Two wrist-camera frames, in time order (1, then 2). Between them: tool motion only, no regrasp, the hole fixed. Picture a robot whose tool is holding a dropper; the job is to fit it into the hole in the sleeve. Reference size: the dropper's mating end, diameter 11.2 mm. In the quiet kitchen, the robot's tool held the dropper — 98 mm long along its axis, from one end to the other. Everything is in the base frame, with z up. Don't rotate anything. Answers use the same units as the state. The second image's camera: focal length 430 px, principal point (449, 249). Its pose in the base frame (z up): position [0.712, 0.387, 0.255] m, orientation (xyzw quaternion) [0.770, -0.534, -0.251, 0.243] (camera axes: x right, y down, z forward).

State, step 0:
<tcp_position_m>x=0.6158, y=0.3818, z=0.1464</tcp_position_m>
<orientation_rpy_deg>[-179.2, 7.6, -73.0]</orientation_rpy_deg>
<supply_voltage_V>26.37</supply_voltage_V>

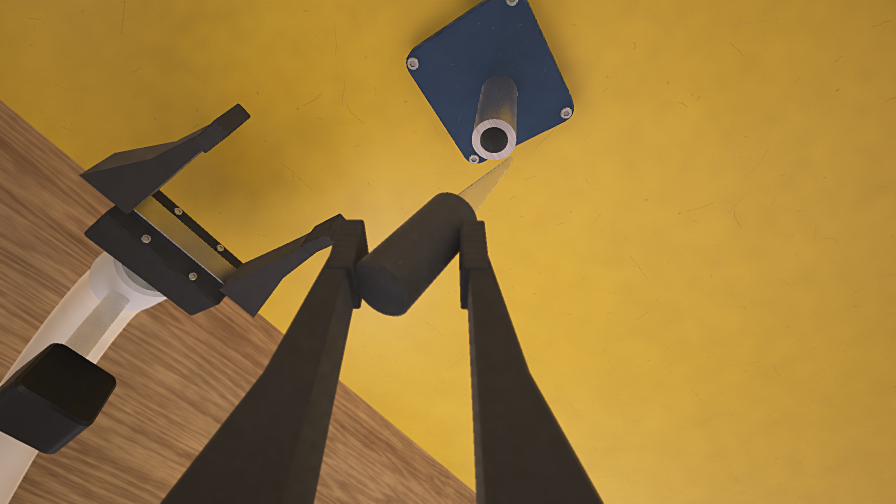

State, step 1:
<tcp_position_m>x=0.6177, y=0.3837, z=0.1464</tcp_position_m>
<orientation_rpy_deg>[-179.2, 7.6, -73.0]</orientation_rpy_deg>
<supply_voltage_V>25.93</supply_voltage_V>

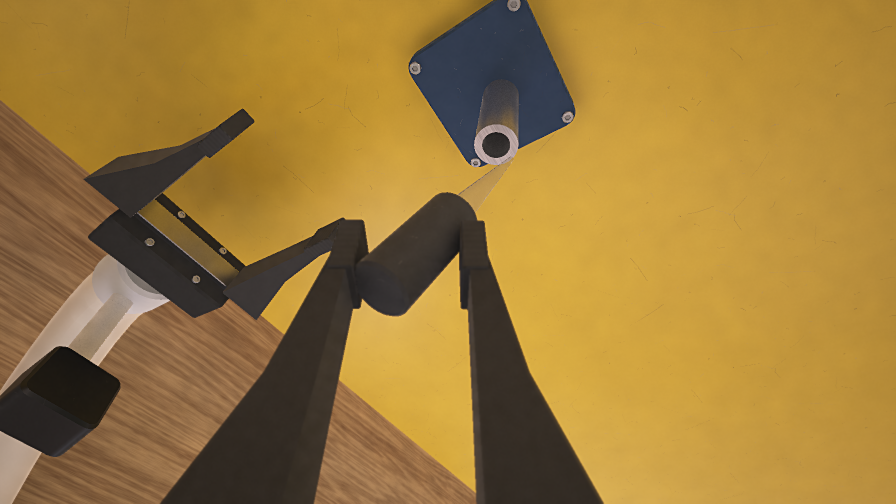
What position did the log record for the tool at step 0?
x=0.6158, y=0.3818, z=0.1464

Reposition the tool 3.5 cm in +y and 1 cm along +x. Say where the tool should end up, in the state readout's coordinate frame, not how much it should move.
x=0.6277, y=0.4187, z=0.1464
